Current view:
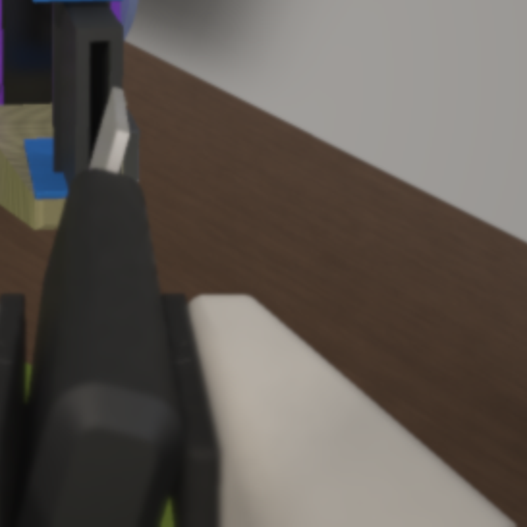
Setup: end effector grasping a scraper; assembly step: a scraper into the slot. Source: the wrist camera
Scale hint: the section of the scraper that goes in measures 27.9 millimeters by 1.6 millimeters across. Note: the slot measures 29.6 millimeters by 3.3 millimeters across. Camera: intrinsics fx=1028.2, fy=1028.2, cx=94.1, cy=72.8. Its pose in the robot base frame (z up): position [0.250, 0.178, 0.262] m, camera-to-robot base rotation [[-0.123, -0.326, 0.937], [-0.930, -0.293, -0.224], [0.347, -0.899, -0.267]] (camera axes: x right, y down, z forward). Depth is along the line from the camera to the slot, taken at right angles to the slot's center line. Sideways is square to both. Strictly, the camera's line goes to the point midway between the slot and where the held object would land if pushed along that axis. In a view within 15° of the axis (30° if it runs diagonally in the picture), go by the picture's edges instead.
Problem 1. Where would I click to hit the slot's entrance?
(99, 123)
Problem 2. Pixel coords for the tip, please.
(93, 161)
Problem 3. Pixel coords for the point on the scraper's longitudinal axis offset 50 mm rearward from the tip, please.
(93, 272)
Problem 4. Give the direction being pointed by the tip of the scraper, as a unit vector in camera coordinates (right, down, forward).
[0.00, -0.16, 0.99]
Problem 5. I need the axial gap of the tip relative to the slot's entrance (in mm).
17.2 mm
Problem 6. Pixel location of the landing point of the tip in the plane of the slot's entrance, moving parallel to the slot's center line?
(80, 126)
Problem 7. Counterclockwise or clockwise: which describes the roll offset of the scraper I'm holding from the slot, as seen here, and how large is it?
Clockwise, 15°.
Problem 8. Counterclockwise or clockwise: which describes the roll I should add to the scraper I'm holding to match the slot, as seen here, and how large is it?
Counterclockwise, 15°.
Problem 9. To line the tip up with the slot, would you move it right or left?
Right
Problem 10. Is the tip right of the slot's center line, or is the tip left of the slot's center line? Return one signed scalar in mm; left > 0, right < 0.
+3.3
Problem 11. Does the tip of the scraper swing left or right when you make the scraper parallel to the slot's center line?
Left
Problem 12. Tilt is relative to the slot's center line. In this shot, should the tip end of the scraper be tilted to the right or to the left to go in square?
It should be tilted to the left.
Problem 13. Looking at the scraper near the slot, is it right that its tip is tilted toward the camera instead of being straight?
No
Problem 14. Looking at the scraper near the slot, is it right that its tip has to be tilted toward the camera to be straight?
Yes
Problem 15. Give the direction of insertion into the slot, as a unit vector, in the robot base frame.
[1.00, 0.00, -0.05]
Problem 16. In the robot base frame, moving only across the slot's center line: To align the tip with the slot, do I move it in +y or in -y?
-y
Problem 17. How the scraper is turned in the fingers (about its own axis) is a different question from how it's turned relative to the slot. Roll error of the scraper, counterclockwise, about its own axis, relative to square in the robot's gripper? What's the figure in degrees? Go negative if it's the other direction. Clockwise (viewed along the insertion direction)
-15
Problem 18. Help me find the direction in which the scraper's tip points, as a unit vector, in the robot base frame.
[0.98, -0.17, -0.12]
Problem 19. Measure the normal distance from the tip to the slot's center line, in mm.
3.4 mm
